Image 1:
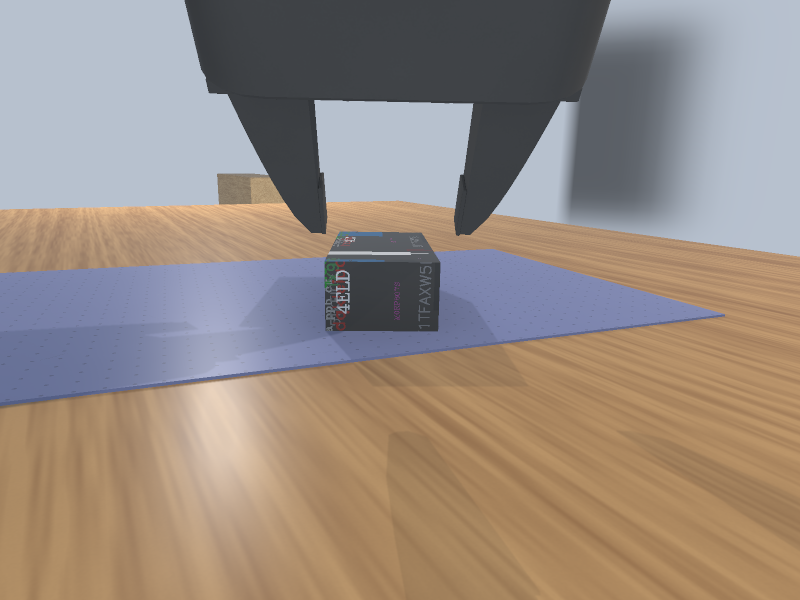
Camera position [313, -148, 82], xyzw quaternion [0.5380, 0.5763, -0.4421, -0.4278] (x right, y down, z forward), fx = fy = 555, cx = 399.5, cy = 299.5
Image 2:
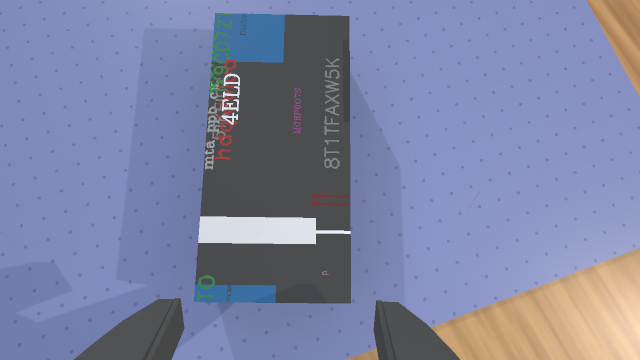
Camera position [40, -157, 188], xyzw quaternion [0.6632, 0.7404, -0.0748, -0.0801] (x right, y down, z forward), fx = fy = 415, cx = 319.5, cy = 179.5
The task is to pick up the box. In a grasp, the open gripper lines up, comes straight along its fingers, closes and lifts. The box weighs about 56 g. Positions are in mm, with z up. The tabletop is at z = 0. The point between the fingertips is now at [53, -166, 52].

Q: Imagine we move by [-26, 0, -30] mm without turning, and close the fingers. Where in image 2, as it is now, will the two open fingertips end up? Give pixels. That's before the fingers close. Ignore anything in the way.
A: [218, 237] and [369, 239]

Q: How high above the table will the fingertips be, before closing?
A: 22 mm

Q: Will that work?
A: No
